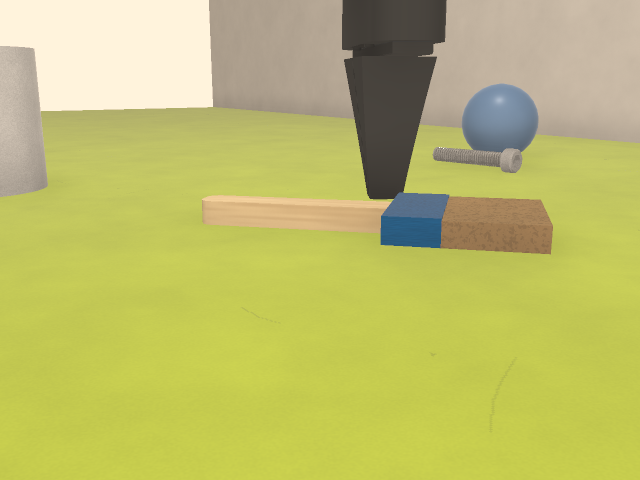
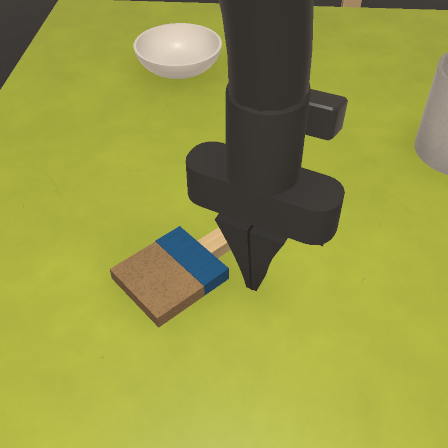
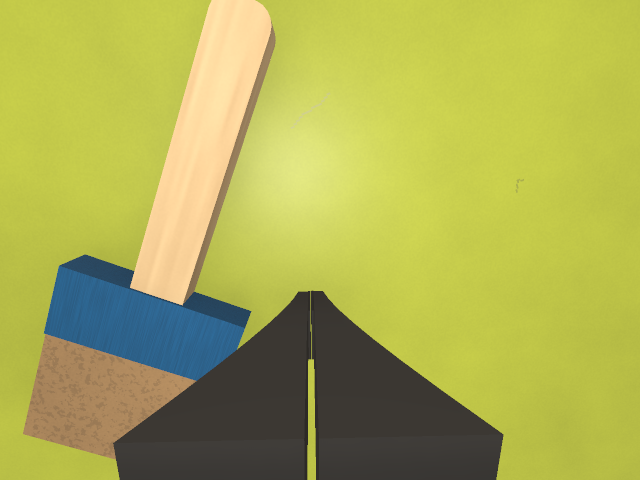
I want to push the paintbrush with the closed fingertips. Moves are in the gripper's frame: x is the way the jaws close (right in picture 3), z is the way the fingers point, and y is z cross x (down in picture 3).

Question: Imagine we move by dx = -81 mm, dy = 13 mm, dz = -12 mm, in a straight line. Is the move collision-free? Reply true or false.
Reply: false

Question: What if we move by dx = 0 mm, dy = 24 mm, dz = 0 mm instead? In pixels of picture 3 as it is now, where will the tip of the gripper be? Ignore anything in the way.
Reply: (311, 371)
